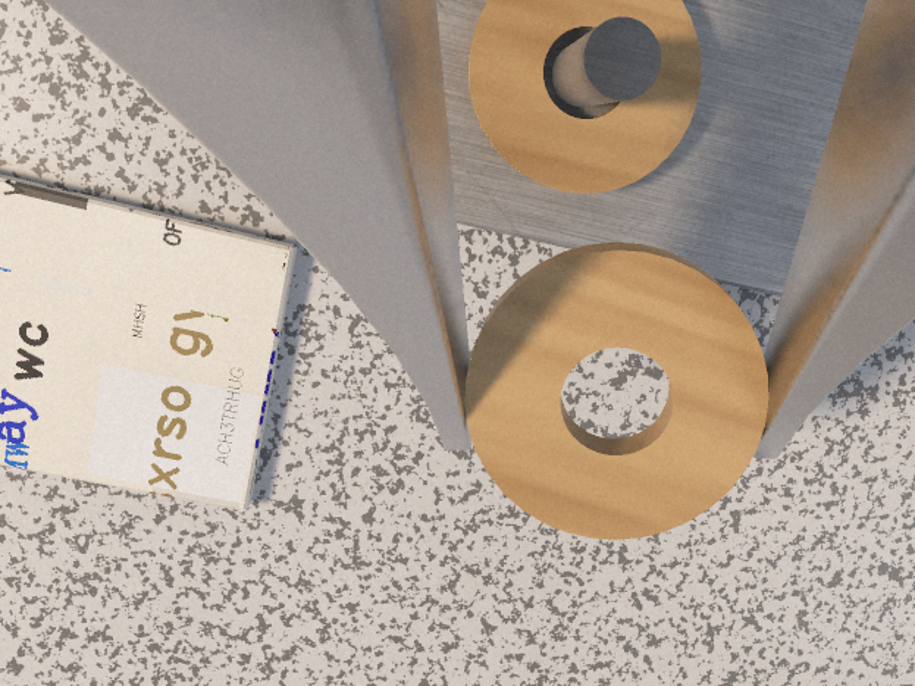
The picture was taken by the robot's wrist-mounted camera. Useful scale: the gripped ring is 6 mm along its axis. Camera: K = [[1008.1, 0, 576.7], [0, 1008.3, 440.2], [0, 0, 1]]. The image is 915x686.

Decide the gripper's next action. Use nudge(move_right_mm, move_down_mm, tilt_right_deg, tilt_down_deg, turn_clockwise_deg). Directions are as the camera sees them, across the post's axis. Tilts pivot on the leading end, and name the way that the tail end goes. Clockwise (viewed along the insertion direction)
nudge(2.3, -42.5, 7, -3, 0)
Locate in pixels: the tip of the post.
(622, 59)
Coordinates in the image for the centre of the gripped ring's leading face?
(614, 387)
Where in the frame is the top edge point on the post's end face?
(623, 16)
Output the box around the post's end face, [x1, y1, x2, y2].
[583, 17, 660, 100]
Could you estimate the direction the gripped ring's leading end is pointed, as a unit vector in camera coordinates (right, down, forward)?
[-0.01, -0.35, 0.94]
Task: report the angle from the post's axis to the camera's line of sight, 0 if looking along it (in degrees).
10°
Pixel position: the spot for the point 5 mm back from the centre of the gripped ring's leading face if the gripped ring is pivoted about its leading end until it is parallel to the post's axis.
(620, 397)
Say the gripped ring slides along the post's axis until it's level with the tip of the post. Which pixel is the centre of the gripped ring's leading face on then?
(603, 369)
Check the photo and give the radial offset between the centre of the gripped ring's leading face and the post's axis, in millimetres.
43 mm
